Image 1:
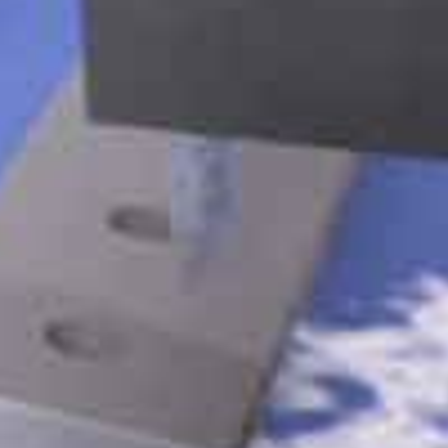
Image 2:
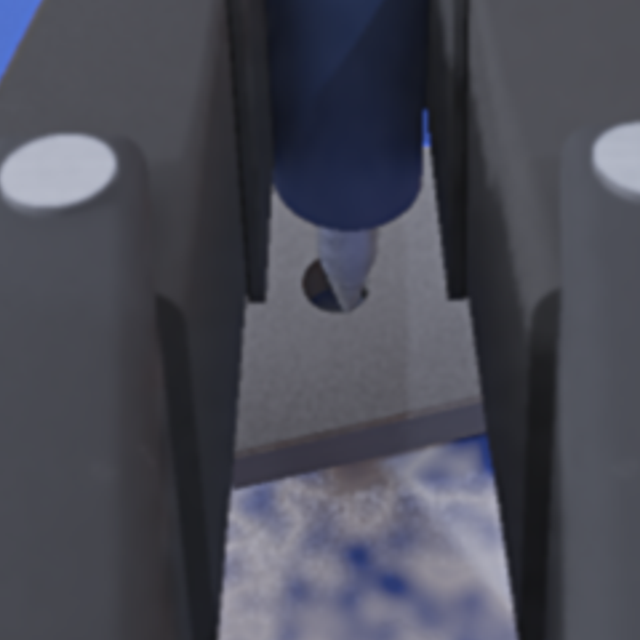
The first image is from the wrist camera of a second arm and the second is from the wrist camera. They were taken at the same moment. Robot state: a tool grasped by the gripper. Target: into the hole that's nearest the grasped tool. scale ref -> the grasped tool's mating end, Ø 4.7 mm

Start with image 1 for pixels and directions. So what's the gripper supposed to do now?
Tilt the tool's top 4.8° right and 2.8° towards the camera, pivoting on its tip. Move the tool 6.5 mm left and 1.5 mm away from the camera. Then push it straight in.
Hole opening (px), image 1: (85, 339)
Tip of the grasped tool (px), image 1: (190, 290)
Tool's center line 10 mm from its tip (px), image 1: (204, 155)
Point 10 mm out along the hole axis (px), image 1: (108, 213)
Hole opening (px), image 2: (336, 282)
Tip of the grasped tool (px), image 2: (347, 309)
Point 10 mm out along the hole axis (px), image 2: (333, 208)
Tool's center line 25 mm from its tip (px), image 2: (347, 64)
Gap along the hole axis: 6.0 mm
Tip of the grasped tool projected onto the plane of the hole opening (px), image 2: (348, 353)
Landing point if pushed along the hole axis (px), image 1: (174, 365)
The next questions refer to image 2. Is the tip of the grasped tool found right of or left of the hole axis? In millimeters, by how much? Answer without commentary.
Right, 0.9 mm
